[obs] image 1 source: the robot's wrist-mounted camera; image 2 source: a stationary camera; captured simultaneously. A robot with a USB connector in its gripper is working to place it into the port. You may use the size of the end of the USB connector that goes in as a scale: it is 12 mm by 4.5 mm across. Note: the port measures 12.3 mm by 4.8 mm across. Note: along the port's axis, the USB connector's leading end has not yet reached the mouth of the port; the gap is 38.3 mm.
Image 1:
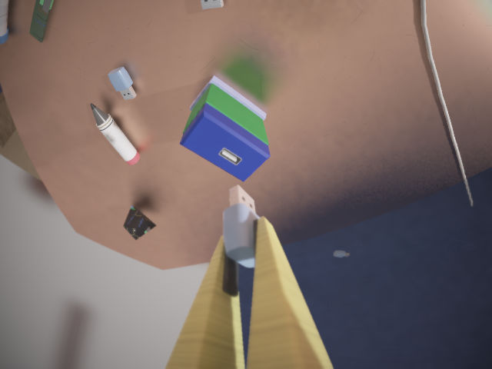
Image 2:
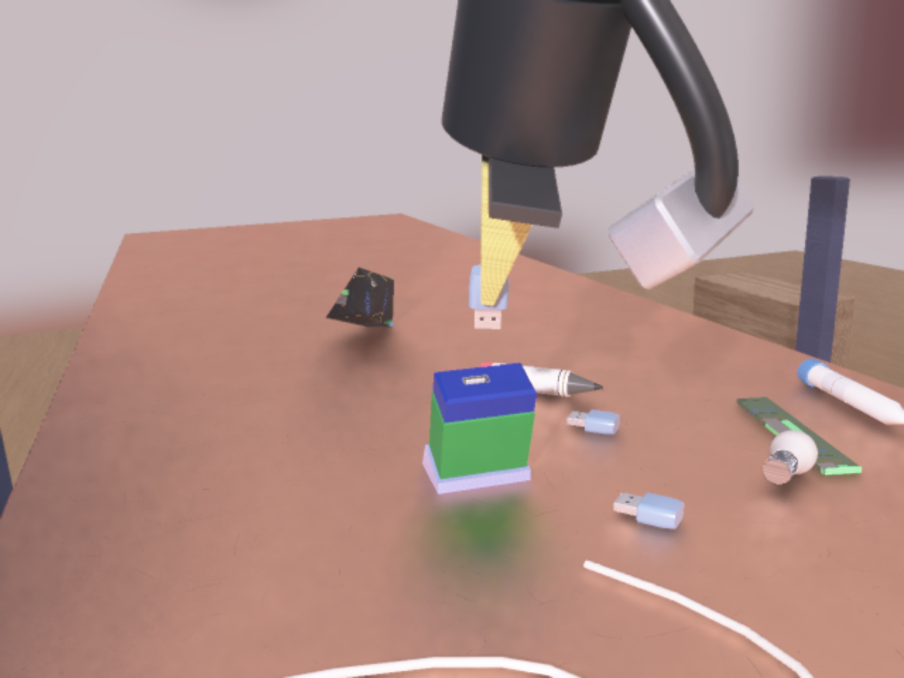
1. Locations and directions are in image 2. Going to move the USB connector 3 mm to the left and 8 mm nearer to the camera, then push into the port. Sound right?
No. That move goes the wrong way. Swing the USB connector's back end 3° to the right, pivoting on its tip. Twist it 16° anticlockwise, as seen from its back end. Shift the USB connector 3 mm to the left and 8 mm further from the camera. Then guide it straight in.
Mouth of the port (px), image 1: (230, 156)
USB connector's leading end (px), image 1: (241, 194)
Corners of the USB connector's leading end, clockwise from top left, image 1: (228, 189), (237, 184), (254, 200), (245, 204)
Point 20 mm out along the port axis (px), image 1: (230, 179)
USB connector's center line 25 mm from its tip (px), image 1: (246, 246)
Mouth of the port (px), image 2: (476, 379)
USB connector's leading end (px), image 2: (487, 326)
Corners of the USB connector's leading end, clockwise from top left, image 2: (474, 323), (500, 323), (500, 329), (474, 328)
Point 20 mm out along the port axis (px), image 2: (479, 347)
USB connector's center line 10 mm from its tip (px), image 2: (488, 308)
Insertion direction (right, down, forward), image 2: [-0.05, 0.81, 0.58]
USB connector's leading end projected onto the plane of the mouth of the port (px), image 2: (480, 390)
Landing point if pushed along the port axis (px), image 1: (239, 146)
